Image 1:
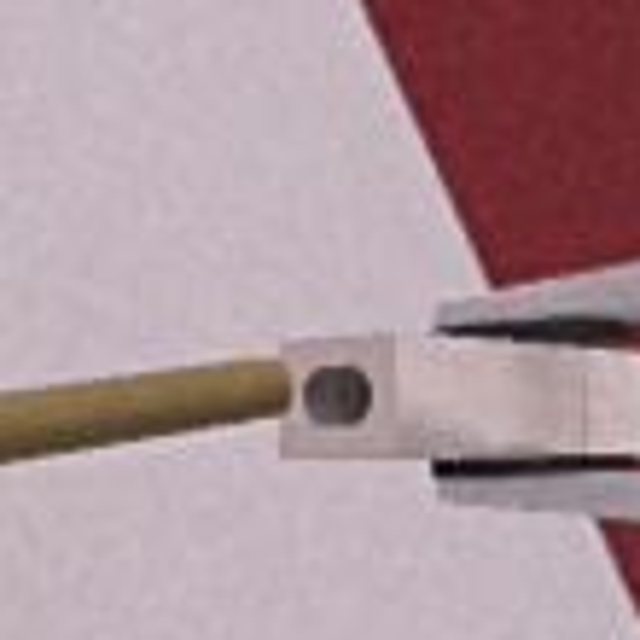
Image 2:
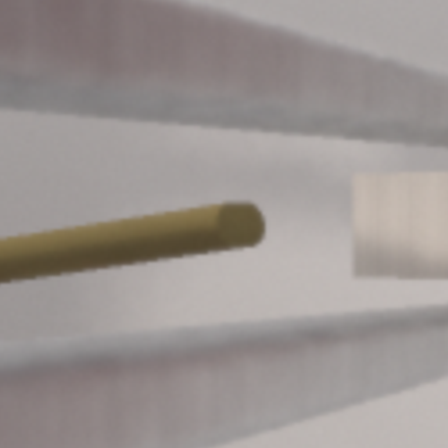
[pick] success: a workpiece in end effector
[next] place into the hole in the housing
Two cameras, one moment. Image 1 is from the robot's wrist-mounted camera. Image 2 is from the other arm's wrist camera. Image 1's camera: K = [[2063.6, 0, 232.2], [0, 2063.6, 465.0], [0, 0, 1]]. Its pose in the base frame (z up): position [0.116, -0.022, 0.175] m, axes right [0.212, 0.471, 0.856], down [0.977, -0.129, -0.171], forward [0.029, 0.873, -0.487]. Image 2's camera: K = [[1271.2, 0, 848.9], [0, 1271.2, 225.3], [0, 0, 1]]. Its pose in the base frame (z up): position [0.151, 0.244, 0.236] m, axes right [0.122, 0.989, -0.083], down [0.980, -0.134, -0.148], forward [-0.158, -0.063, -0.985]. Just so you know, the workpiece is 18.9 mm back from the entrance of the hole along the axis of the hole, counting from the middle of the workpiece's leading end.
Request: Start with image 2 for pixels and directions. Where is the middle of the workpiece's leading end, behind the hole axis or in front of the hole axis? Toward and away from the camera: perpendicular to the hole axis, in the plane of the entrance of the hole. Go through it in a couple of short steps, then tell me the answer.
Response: Image 2: tip at (241, 224), hole at (391, 225)
Image 1: tip at (260, 387), hole at (336, 396)
Let g be the gap along the axis, d the offset away from image 2's camera, and s the offset downward in image 2
s ≈ -0.1 mm
In image 2 it looks 18.2 mm out along the axis: 0.83 g - 0.56 d = 18.2
In image 1 it looks 7.5 mm out along the axis: 0.59 g + 0.81 d - 0.07 s = 7.5
Solving: g = 18.9 mm, d = -4.5 mm
Answer: in front
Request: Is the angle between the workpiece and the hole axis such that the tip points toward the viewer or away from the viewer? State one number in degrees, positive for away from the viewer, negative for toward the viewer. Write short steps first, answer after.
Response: Tip at (241, 224)
30 mm back along its center line: (58, 252)
If it were straight, that would be at (52, 224)
The difference has a component of 4.7 px away from the viewer
At about 6.27 px/mm, that's 4.7 / 6.27 = 0.7 mm
Its back end leans asin(0.7 / 30) = 1° that way, so its tip points toward the viewer
Answer: -1
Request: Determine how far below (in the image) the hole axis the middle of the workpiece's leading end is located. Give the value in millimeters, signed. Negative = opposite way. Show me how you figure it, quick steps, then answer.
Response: Tip at (241, 224), hole at (391, 225)
Gap along the axis ≈ 18.9 mm
Pushed straight in, it lands at (369, 224)
Its miss has a component of 1.2 px toward the top of the picture
Scale that way ≈ 7.84 px/mm
Offset = 1.2 / 7.84 = 0.2 mm
Answer: -0.2
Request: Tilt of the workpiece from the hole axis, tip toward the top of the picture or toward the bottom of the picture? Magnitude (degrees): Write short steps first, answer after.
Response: Tip at (241, 224)
30 mm back along its center line: (58, 252)
If it were straight, that would be at (52, 224)
The difference has a component of 27.9 px toward the bottom of the picture
At about 7.38 px/mm, that's 27.9 / 7.38 = 3.8 mm
Its back end leans asin(3.8 / 30) = 7° that way, so its tip points toward the top of the picture
Answer: up, 7°
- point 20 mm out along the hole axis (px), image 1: (217, 391)
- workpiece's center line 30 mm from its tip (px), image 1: (42, 421)
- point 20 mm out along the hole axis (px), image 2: (258, 225)
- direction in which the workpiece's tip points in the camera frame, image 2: [0.96, -0.13, -0.27]
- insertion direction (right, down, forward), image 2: [0.97, 0.00, -0.24]
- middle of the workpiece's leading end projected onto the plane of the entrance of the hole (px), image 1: (372, 393)
